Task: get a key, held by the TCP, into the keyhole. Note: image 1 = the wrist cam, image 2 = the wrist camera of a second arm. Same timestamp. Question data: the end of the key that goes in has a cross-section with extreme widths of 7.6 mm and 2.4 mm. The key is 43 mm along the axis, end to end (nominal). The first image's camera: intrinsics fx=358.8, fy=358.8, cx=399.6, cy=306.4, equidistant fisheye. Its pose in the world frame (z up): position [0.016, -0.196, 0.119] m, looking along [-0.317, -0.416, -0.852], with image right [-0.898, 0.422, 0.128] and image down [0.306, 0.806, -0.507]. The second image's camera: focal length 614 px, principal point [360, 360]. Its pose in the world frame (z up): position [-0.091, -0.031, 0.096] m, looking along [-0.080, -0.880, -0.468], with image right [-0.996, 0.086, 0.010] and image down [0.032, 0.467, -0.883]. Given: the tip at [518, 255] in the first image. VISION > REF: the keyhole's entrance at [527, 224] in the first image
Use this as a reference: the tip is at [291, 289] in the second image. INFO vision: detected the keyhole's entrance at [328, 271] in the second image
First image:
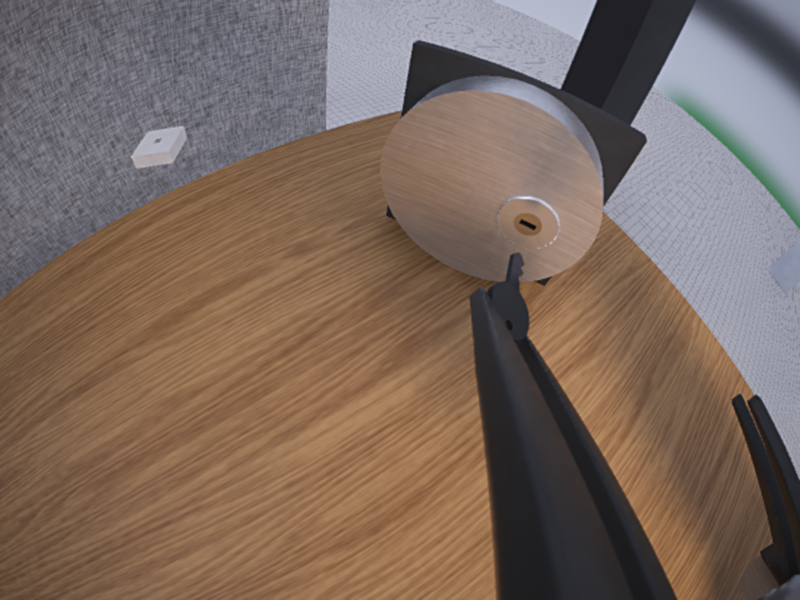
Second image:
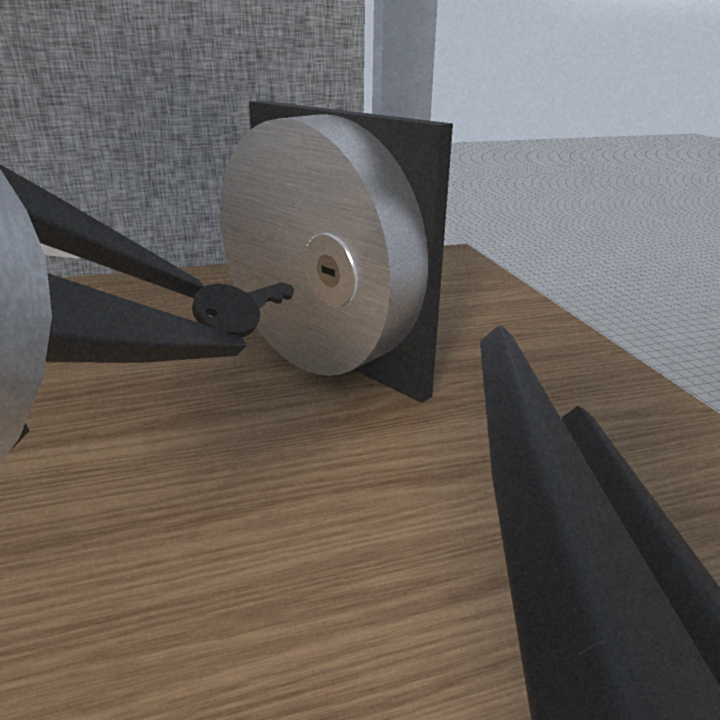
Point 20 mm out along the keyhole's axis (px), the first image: [520, 252]
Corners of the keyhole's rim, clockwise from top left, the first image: [521, 218], [537, 226], [534, 230], [518, 223]
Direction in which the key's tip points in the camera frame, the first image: [0.33, -0.77, 0.55]
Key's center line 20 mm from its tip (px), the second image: [252, 302]
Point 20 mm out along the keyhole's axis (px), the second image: [289, 283]
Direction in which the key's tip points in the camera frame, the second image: [0.64, -0.32, 0.70]
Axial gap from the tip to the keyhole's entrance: 19.1 mm
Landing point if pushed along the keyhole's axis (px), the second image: [328, 277]
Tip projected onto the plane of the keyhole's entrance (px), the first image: [525, 228]

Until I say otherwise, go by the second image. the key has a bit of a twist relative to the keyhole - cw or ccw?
cw

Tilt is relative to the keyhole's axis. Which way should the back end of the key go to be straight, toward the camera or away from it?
Away from the camera, by 5°.

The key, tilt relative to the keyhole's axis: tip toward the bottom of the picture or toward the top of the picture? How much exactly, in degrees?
0°

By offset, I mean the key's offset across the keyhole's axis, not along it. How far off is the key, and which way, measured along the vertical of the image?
2.2 mm toward the bottom

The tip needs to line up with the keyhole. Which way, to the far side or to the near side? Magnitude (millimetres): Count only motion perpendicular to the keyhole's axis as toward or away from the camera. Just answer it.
1.2 mm to the near side

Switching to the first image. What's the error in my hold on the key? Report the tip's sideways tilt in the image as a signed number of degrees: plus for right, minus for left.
-5°

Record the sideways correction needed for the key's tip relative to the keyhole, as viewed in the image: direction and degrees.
Right, 5°
